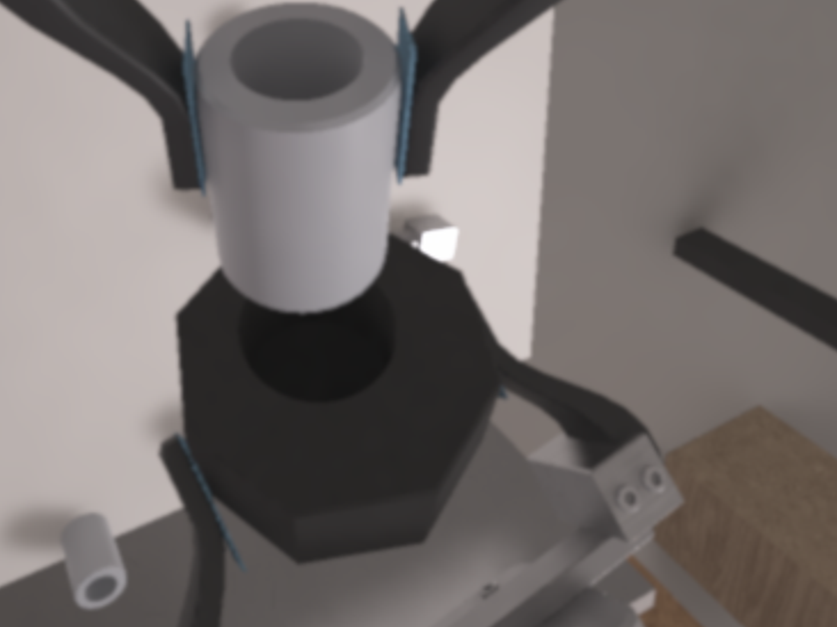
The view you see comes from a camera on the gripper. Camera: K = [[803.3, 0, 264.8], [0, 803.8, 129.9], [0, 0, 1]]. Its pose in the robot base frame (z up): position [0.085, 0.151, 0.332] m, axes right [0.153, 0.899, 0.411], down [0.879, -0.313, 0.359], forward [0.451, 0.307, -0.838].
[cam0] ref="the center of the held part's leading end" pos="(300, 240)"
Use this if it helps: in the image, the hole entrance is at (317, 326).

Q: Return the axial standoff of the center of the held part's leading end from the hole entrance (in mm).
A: 22.3 mm

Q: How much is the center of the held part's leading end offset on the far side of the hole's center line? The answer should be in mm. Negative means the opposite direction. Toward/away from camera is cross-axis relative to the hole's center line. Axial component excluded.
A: 6.6

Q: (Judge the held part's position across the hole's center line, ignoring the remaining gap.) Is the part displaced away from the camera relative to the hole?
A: Yes

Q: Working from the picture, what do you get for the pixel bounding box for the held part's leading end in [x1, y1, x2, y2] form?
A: [217, 180, 385, 311]

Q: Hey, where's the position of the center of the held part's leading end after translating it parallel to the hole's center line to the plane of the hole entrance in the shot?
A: (303, 299)

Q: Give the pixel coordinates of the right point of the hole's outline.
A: (396, 325)

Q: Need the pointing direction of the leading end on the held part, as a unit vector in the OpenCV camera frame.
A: [0.04, 0.73, 0.68]

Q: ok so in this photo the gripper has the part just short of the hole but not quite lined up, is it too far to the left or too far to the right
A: too far to the left

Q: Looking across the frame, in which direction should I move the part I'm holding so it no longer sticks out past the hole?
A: To the right.

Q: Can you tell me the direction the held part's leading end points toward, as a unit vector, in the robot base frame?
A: [0.96, 0.02, -0.29]

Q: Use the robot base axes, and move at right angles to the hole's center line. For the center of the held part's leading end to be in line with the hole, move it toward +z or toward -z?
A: +z

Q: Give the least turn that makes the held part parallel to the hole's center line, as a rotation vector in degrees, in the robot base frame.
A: [1, 3, 2]

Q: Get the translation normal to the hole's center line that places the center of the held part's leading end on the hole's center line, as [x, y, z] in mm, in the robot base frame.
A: [2.5, -0.4, 6.8]

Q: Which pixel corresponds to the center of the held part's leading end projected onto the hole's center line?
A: (316, 268)

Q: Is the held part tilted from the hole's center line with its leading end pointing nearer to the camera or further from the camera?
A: nearer

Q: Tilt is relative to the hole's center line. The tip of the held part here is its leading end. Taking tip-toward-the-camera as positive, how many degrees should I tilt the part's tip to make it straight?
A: -4 degrees

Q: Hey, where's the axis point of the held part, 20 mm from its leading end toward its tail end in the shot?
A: (299, 170)

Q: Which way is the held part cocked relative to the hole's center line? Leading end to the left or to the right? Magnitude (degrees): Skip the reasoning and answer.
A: 0°
